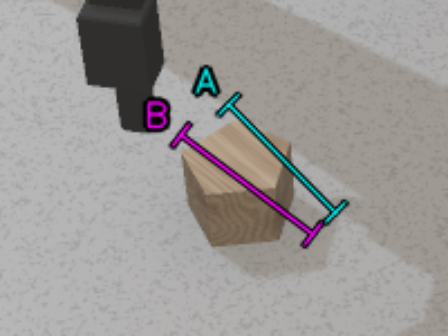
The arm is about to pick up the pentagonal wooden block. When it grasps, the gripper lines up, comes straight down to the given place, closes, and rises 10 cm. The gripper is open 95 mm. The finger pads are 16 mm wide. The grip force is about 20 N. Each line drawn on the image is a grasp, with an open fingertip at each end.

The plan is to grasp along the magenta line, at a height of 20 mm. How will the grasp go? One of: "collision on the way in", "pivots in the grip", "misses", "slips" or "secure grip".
secure grip
